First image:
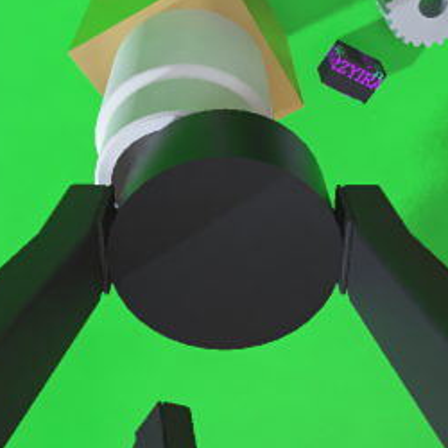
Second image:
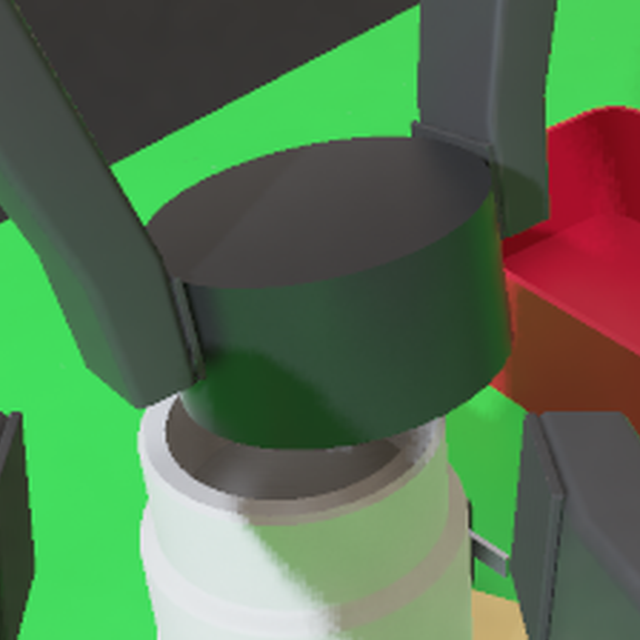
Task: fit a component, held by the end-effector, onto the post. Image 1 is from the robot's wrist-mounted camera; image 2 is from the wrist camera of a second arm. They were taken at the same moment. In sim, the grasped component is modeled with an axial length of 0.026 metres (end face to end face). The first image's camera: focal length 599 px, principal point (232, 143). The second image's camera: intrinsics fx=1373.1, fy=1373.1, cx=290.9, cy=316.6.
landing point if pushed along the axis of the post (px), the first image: (224, 186)
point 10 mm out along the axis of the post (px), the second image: (283, 363)
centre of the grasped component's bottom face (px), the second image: (344, 356)
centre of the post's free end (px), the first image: (184, 187)
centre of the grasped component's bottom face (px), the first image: (225, 201)
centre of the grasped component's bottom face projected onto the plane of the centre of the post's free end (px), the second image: (347, 387)
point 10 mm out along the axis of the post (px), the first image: (182, 212)
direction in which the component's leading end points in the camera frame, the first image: [-0.01, -0.43, 0.90]
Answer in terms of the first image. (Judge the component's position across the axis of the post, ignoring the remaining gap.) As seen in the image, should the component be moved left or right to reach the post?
Left
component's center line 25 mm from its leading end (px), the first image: (225, 259)
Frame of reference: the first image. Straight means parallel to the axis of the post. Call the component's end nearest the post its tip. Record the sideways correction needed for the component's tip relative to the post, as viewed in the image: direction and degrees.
Left, 2°
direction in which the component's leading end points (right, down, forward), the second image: [0.20, 0.87, 0.45]
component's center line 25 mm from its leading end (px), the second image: (314, 210)
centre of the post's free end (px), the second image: (290, 415)
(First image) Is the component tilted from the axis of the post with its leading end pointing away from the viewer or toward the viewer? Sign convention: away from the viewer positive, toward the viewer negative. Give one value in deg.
9
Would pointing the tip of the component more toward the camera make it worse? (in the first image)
No
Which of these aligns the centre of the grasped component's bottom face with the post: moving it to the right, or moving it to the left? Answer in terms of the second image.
left
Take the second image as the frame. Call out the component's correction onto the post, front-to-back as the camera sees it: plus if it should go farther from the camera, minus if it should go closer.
-6 mm
